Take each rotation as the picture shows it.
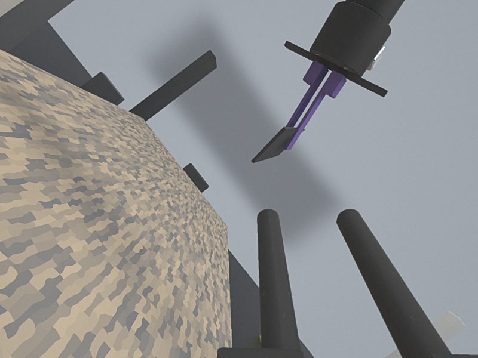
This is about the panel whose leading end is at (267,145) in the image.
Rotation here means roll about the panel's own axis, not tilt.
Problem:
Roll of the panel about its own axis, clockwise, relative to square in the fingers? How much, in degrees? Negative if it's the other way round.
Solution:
13.6

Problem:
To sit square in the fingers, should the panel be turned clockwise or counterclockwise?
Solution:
Counterclockwise
